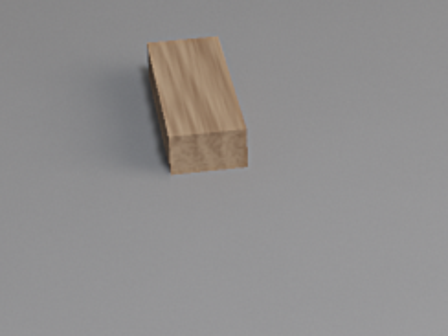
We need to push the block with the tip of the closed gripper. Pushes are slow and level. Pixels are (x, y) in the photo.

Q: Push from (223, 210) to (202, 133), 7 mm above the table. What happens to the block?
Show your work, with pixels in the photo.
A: In the photo, it goes mostly up.
The center of mass is at (195, 102).
The push's line passes through the center of mass.
Pushing up, through the center of mass, slides it with almost no turn.
Answer: It slides along with almost no turn.
